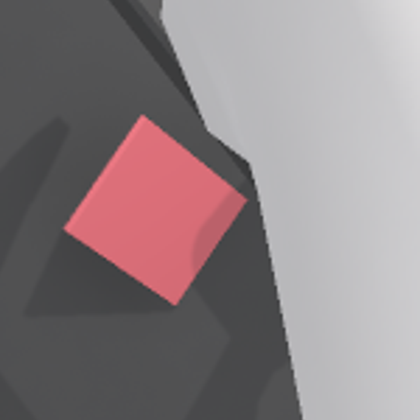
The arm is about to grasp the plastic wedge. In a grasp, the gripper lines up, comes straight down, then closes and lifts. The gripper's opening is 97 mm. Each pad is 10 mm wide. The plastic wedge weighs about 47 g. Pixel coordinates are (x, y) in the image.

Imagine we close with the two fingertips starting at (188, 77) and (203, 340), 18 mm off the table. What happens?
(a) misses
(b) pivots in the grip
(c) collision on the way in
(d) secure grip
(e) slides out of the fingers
e
